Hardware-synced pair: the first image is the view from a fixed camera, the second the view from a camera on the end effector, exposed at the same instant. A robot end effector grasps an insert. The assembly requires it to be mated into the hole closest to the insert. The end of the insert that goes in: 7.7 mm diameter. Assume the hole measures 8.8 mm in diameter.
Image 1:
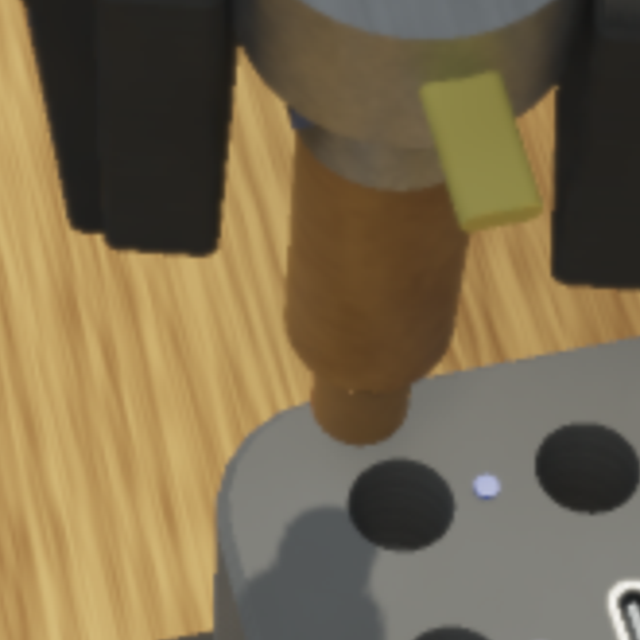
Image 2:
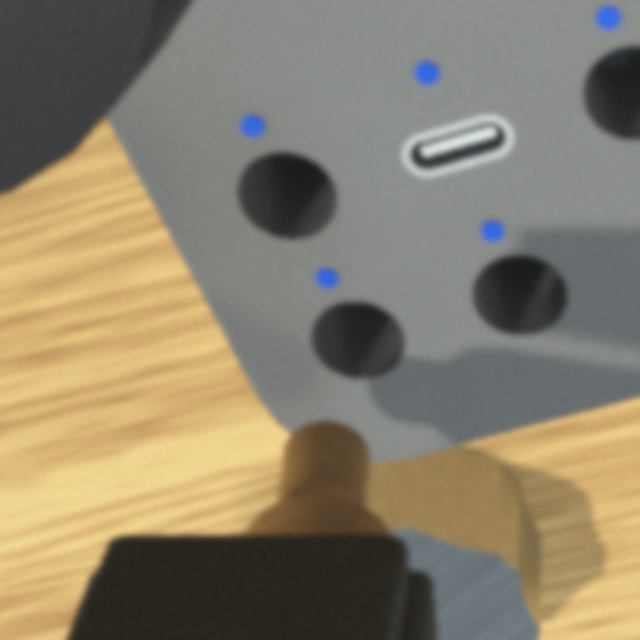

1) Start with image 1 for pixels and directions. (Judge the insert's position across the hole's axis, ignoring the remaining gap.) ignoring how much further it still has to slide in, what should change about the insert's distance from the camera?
make it closer
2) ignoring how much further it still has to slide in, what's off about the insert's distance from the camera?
it's too far
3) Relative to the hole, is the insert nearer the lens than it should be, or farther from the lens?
Farther
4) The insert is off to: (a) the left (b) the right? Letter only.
a
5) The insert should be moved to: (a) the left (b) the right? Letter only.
b
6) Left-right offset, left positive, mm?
4.2 mm
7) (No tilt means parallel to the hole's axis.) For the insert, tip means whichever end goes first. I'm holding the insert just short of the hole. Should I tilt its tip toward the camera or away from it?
Toward the camera.
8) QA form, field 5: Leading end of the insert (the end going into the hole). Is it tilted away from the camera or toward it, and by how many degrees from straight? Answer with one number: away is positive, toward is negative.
5°
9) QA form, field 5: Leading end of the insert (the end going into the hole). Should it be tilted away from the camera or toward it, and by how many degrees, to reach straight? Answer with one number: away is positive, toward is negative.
-5°
